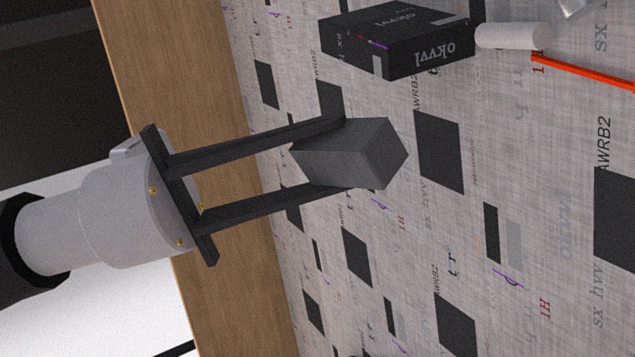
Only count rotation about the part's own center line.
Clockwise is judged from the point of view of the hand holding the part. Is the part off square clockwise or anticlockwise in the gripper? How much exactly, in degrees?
13.5° clockwise
